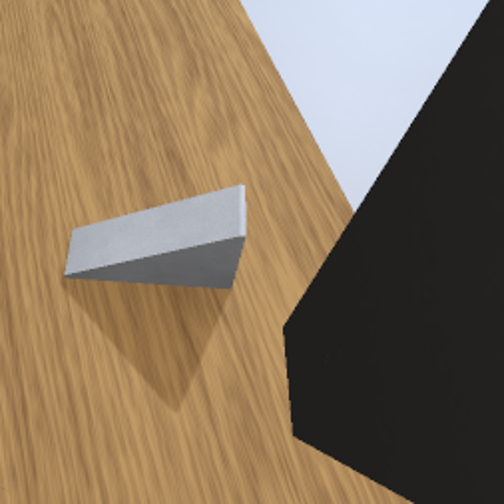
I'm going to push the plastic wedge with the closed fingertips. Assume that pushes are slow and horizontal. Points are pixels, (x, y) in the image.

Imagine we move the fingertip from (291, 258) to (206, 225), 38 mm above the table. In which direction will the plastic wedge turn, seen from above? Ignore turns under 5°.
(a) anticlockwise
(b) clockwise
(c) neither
c
